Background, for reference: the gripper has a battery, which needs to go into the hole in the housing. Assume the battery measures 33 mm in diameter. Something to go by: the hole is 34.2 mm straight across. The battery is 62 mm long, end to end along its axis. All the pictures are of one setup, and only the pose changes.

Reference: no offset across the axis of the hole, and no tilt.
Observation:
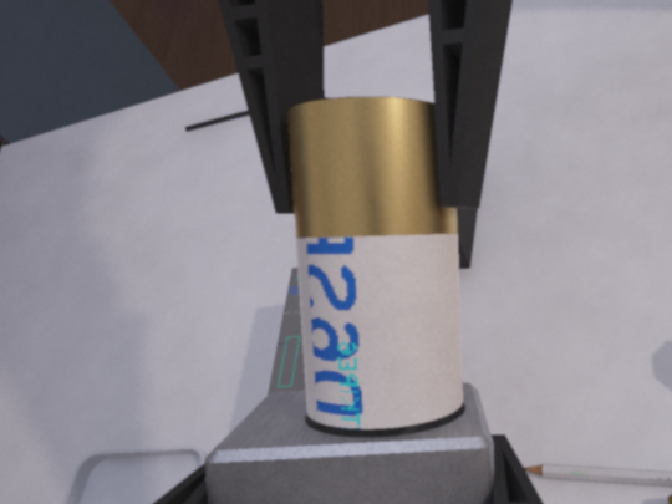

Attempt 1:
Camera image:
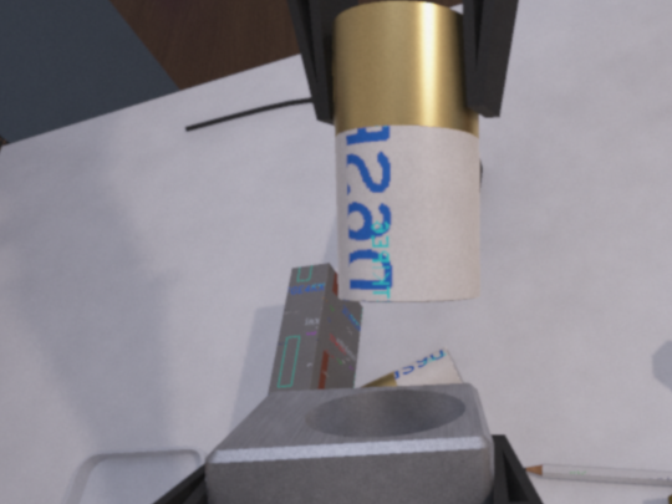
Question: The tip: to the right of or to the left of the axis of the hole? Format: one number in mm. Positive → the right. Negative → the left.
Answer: 6
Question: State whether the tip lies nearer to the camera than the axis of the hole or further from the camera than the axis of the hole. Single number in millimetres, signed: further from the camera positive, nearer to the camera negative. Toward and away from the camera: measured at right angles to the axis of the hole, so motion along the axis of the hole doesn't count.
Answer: 14
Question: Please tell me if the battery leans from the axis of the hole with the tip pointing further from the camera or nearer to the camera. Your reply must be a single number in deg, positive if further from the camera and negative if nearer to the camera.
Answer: -2.4
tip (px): [410, 298]
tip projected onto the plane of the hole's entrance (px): [414, 391]

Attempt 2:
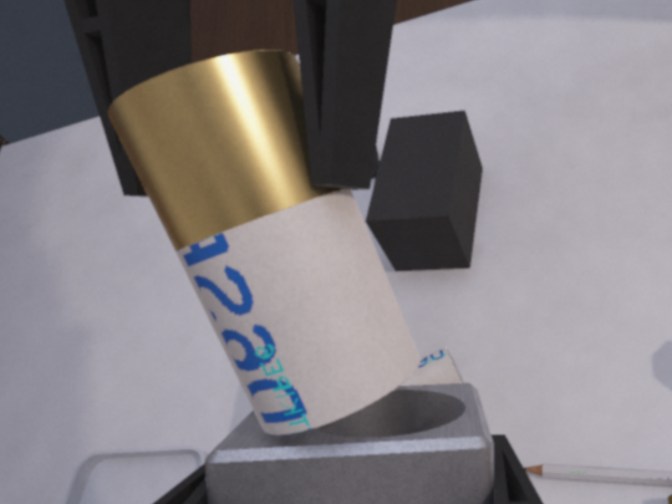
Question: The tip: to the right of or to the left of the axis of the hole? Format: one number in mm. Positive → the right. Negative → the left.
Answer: -9
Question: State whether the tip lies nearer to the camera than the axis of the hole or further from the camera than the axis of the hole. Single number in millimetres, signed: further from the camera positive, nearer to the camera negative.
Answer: -8
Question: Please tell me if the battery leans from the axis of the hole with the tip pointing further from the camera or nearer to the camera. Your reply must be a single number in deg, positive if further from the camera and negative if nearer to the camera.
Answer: 2.8
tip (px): [343, 390]
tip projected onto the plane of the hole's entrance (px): [345, 424]

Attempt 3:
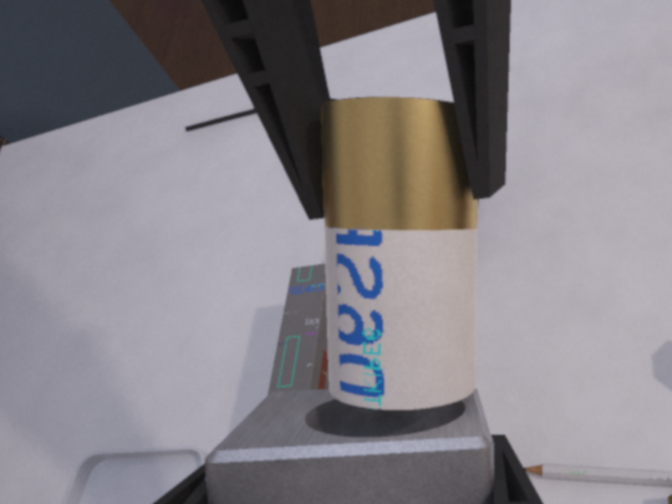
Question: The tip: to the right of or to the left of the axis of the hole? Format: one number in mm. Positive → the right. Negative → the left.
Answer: 4
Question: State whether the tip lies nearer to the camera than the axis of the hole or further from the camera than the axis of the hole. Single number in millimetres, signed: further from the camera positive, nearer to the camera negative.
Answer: 8
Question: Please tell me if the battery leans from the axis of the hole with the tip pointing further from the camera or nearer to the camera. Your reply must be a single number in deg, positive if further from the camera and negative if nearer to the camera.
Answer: 3.0
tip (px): [403, 386]
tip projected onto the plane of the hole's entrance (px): [404, 399]

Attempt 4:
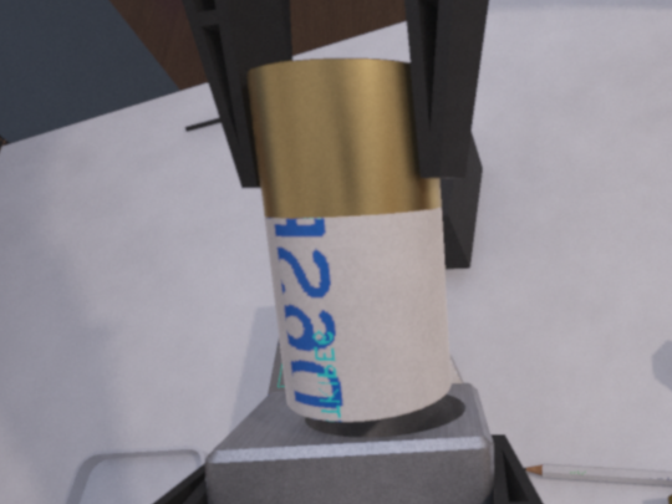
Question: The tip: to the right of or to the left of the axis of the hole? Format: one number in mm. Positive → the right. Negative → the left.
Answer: -3
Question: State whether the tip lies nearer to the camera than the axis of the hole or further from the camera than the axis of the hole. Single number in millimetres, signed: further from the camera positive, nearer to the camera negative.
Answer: -6
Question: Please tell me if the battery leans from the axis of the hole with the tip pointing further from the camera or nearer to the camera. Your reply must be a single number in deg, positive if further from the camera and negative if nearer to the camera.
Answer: 5.5
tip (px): [370, 389]
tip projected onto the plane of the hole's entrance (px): [372, 419]

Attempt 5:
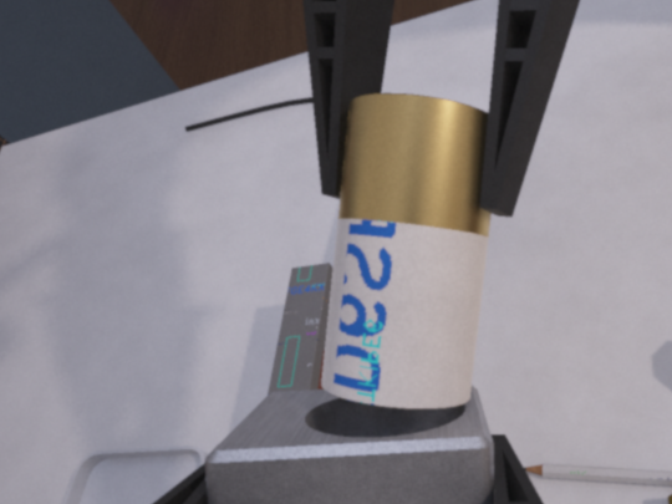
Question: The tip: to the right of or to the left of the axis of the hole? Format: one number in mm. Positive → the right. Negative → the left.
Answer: 2
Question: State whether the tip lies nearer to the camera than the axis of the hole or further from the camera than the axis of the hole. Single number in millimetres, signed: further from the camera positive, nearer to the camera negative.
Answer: 5
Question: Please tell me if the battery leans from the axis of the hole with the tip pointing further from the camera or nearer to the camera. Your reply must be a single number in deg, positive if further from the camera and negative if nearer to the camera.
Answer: -2.2
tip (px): [396, 391]
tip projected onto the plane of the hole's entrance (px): [397, 403]
